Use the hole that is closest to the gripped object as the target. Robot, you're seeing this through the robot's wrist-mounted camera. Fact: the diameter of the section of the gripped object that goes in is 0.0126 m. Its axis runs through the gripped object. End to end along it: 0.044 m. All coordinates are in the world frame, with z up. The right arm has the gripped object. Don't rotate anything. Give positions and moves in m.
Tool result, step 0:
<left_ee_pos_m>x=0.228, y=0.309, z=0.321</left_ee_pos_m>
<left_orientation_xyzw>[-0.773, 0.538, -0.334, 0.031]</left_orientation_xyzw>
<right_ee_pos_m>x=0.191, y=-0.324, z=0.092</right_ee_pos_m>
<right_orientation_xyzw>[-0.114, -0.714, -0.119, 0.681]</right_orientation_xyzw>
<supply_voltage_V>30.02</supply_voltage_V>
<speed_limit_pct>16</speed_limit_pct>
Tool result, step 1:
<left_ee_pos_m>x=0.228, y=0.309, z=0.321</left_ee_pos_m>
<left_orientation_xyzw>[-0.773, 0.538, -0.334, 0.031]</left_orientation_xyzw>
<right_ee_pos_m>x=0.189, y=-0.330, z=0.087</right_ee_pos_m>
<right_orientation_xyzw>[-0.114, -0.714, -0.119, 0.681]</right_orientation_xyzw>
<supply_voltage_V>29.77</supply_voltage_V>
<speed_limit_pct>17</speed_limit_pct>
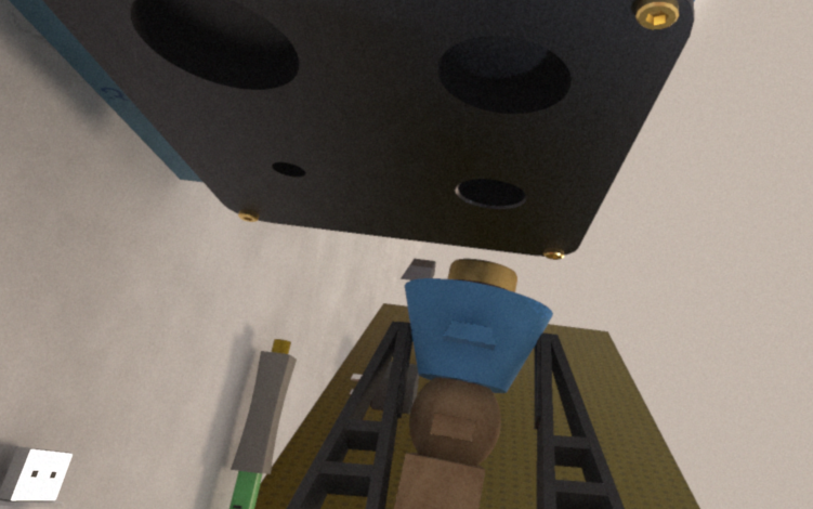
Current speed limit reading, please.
17%
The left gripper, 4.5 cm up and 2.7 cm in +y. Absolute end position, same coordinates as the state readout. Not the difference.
x=0.228, y=0.336, z=0.366
